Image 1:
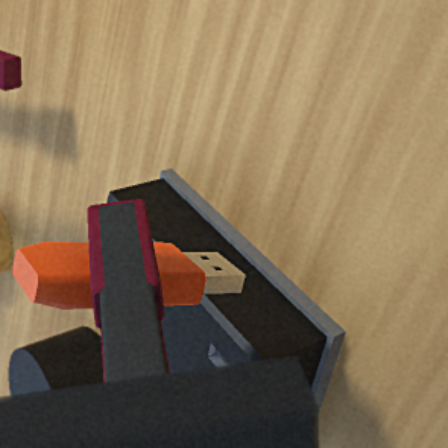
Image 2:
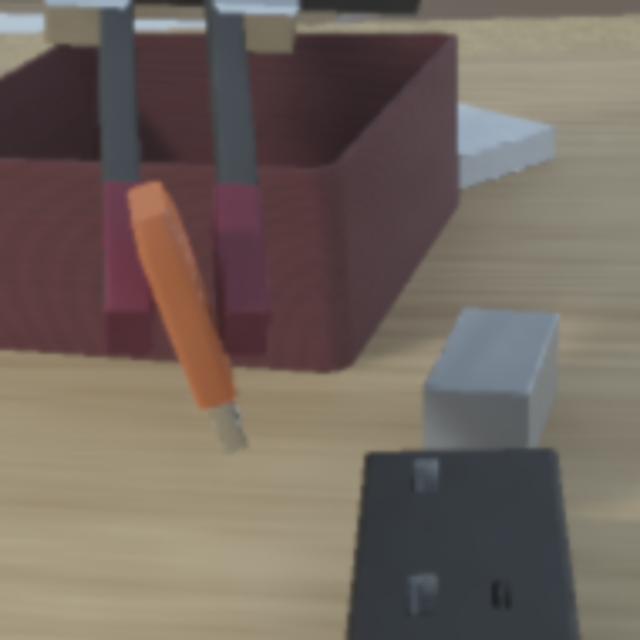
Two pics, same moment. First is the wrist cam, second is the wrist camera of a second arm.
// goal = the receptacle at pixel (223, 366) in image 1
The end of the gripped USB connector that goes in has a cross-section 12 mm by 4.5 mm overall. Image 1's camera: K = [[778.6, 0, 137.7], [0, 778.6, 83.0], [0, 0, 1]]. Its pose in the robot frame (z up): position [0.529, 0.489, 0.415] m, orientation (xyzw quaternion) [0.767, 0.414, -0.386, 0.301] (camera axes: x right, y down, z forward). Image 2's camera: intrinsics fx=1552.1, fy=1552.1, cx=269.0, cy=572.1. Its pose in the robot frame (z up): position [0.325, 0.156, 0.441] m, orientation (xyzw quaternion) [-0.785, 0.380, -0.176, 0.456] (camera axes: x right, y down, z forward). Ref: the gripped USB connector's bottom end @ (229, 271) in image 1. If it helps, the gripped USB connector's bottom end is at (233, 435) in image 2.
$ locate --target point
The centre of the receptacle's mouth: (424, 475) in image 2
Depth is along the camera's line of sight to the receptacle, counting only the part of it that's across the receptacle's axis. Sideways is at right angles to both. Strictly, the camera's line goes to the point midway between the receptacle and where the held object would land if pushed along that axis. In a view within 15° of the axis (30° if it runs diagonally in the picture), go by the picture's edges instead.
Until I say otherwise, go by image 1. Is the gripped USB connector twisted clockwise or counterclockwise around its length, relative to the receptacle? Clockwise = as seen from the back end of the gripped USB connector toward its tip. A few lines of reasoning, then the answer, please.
Across its tip, its midline runs from (226, 281) to (231, 262)
Matched to the receptacle, that would run from (225, 279) to (232, 263)
So it's rolled about 12° counterclockwise
Final answer: counterclockwise
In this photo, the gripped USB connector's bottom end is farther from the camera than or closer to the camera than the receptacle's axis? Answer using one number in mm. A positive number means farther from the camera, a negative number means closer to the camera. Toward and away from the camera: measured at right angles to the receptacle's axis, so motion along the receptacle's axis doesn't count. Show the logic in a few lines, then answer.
Image 1: tip at (229, 271), receptacle at (223, 366)
Image 2: tip at (233, 435), receptacle at (424, 475)
Let g be the gap along the axis, d the offset away from image 1's camera, and s the offset downward in image 1
s ≈ -19.8 mm
In image 1 it looks -9.3 mm out along the axis: 0.85 g + 0.52 d + 0.03 s = -9.3
In image 2 it looks 8.5 mm out along the axis: 0.88 g - 0.3 d + 0.37 s = 8.5
Solving: g = 7.9 mm, d = -29.6 mm
Final answer: -29.6
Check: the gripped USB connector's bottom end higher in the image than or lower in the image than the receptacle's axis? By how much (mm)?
19.8 mm higher
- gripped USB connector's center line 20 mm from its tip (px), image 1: (153, 273)
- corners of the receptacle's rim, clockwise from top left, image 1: (210, 343), (240, 376), (236, 390), (207, 356)
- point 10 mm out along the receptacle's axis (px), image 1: (192, 379)
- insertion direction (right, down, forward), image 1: [0.84, -0.14, 0.52]
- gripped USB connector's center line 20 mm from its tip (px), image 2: (200, 346)
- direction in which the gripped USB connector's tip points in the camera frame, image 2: [0.28, 0.74, 0.61]
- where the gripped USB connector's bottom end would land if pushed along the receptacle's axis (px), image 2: (236, 472)
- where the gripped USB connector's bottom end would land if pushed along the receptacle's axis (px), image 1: (255, 262)
